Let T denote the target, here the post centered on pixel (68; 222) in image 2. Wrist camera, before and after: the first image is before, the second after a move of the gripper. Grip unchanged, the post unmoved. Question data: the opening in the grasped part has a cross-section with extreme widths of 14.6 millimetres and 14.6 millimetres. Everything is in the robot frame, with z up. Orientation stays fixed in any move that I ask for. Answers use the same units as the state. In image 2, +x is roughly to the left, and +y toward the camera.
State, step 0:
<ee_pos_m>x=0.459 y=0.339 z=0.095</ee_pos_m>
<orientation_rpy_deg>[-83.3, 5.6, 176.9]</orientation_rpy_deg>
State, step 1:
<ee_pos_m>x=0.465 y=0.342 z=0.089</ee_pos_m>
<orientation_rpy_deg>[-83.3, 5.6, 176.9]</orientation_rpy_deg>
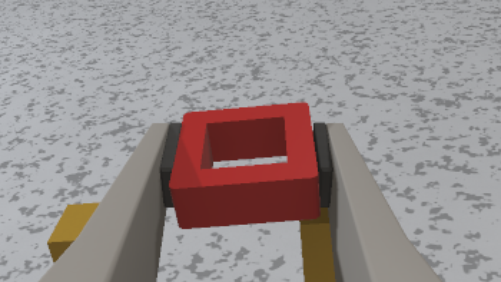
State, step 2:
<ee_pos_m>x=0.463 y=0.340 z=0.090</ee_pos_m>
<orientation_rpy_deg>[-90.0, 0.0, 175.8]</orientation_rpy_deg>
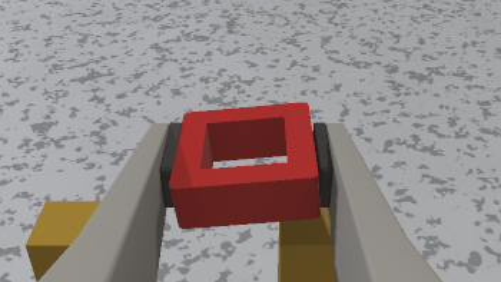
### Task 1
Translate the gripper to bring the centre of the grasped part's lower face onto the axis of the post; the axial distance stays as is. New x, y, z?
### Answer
x=0.498 y=0.338 z=0.090

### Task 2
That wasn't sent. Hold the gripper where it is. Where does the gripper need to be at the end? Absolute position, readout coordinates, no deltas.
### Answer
x=0.463 y=0.340 z=0.090

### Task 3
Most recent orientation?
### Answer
[-90.0, 0.0, 175.8]

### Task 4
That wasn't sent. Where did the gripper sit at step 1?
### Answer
x=0.465 y=0.342 z=0.089
